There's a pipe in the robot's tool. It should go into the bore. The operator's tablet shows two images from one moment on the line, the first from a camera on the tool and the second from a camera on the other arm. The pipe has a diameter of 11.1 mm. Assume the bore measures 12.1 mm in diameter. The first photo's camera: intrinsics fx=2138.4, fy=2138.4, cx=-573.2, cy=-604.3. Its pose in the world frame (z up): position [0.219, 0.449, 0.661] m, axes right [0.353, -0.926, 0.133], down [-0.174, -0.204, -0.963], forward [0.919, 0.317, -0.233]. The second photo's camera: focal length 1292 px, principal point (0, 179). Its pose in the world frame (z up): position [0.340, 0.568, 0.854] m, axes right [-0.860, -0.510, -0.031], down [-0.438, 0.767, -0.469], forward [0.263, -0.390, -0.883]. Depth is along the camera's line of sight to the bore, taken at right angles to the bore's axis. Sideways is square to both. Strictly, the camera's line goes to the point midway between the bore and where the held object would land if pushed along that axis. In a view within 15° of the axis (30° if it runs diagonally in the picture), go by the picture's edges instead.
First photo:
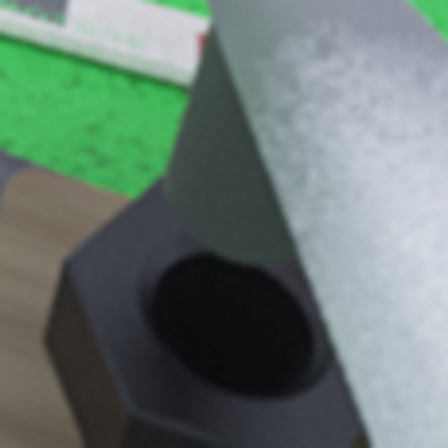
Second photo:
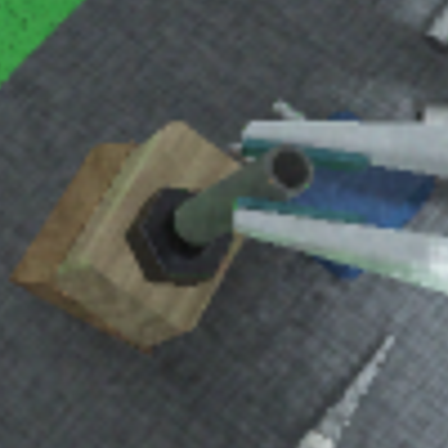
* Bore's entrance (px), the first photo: (235, 312)
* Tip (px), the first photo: (240, 198)
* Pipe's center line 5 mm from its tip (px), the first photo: (254, 156)
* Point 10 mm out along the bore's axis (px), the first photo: (263, 231)
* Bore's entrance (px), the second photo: (189, 231)
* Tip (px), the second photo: (195, 222)
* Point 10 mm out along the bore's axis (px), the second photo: (206, 222)
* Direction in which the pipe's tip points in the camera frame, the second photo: [-0.29, 0.27, 0.92]
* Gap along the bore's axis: 9.9 mm
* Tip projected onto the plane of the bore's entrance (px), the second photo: (178, 232)
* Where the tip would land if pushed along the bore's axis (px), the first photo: (214, 278)
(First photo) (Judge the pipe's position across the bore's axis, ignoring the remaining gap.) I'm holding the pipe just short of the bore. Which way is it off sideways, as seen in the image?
Left.
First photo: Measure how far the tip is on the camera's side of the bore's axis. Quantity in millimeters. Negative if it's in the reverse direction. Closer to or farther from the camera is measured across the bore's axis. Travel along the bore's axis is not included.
-2.1
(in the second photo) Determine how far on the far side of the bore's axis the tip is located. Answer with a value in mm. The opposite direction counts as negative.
-2.7
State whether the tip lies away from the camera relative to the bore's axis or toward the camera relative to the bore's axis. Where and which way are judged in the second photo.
Toward
